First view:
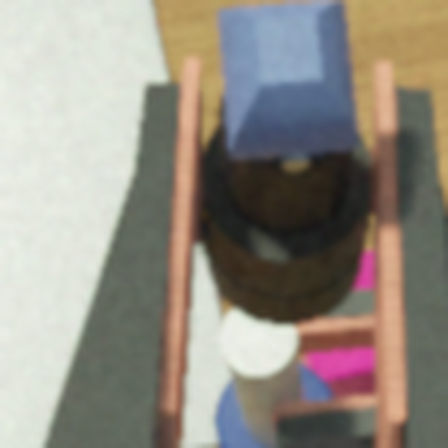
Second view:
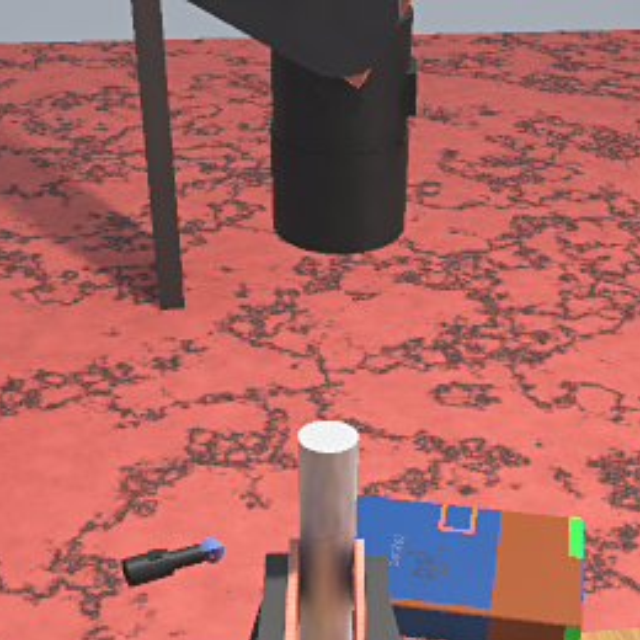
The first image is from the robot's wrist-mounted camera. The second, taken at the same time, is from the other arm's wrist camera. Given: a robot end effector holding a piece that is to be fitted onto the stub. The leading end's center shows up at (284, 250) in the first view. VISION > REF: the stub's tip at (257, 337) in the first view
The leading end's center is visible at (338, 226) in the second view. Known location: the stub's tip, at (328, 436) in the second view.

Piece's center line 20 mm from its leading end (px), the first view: (286, 172)
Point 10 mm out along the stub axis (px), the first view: (251, 311)
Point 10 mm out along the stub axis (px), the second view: (329, 356)
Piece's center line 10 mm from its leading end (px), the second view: (340, 120)
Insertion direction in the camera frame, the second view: [-0.02, 0.77, 0.64]
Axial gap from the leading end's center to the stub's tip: 25.7 mm
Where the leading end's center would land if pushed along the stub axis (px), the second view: (334, 453)
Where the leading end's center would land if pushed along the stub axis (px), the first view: (295, 326)

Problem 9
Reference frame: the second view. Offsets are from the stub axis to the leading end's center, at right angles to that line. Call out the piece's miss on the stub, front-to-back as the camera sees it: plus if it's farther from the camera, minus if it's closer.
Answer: -3.6 mm

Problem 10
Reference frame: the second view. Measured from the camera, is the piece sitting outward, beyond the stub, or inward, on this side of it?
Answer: Inward

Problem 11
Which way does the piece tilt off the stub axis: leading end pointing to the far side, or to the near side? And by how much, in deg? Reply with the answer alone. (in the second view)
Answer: 3 degrees to the far side

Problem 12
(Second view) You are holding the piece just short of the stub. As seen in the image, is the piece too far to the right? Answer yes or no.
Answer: Yes

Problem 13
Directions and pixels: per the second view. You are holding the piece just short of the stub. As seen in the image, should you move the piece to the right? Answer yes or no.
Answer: No
